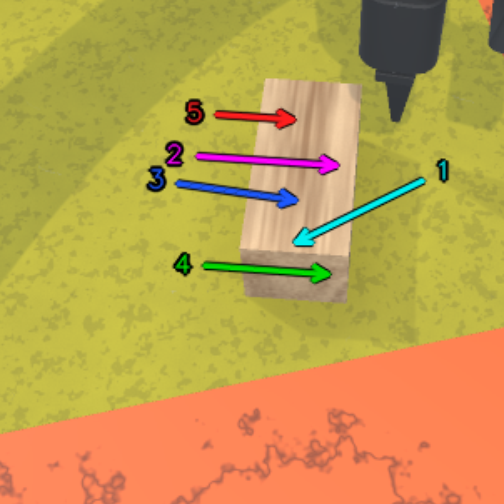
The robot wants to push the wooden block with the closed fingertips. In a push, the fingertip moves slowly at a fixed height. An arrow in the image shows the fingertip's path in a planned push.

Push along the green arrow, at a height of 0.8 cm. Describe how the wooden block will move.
It slides, and turns counterclockwise by about 40° (seen from above).
